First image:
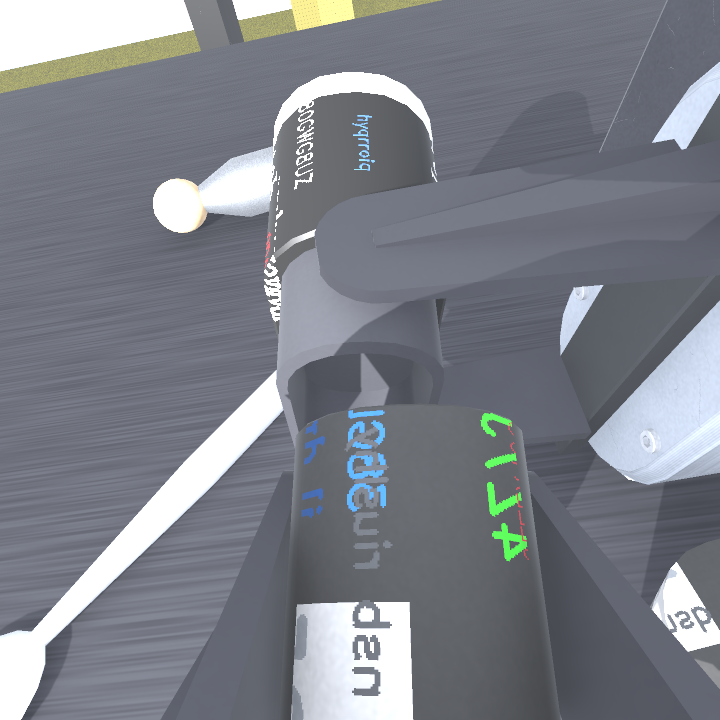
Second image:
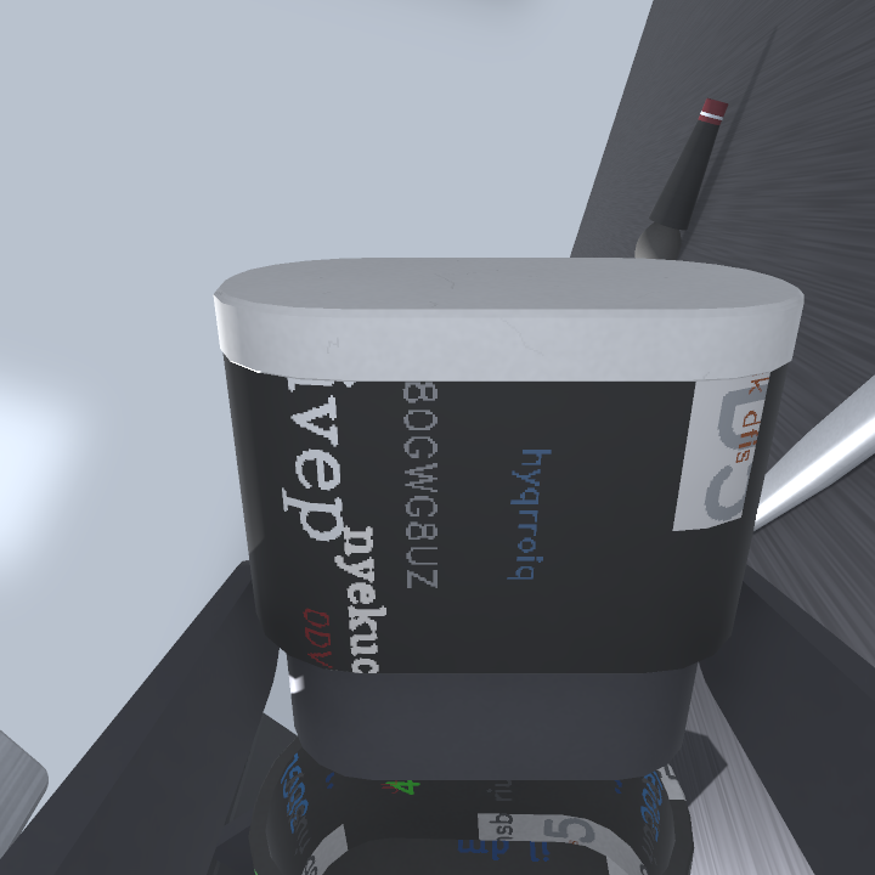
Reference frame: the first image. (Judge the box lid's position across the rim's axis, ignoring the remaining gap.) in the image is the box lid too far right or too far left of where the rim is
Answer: too far right
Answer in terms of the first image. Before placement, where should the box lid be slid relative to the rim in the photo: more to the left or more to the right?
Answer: It should be slid more to the left.
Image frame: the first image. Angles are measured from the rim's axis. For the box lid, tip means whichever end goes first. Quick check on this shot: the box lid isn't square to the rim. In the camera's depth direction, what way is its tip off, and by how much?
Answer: Toward the camera, 4°
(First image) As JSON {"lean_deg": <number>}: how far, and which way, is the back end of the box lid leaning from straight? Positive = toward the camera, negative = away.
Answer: {"lean_deg": -4}
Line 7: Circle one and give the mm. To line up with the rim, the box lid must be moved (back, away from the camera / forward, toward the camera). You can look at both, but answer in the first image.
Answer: Back, away from the camera, 2.7 mm
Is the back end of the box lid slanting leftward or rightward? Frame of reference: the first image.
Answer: It slants leftward.
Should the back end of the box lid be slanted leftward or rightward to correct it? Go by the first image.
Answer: It should be slanted rightward.
